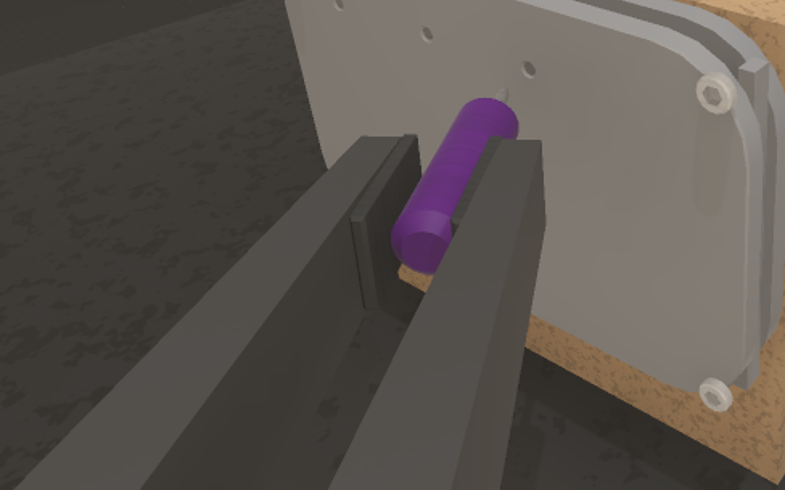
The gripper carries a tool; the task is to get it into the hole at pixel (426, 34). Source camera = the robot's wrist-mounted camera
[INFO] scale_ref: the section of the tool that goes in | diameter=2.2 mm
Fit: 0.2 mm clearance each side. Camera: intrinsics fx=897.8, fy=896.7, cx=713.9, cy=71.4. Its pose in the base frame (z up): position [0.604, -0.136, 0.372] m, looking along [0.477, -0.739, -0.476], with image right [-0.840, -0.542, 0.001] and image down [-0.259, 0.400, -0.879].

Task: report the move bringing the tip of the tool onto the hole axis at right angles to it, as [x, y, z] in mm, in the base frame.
[21.7, 0.0, 4.6]

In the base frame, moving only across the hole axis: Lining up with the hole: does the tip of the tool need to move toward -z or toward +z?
+z

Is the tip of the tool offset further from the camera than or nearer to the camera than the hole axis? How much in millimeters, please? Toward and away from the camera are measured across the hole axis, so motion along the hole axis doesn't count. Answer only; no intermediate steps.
15.7 mm nearer

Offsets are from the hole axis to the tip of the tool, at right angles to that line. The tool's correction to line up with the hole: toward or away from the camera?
Away

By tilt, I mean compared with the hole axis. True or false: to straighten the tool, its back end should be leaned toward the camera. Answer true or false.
false

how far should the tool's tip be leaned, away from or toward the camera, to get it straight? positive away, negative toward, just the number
-31°

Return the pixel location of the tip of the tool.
[506, 87]

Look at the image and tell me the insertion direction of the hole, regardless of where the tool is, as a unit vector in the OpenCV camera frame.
[0.54, -0.40, 0.74]

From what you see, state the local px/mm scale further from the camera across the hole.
3.0

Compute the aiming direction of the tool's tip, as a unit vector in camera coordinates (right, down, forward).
[-0.01, -0.40, 0.92]

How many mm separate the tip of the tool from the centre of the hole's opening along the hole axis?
1.2 mm

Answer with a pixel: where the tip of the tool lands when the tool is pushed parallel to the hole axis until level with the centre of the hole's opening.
[511, 84]

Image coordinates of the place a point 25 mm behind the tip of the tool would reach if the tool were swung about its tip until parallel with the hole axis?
[396, 151]
